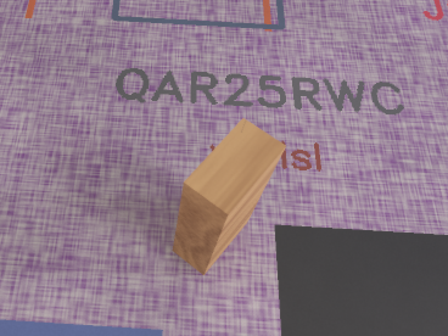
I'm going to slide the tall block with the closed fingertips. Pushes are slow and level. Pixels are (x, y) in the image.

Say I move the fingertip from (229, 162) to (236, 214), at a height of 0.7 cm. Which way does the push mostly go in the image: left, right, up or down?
down

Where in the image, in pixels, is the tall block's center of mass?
(221, 205)

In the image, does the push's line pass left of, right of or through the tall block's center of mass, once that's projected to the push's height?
Right of it

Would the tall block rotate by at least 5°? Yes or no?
Yes
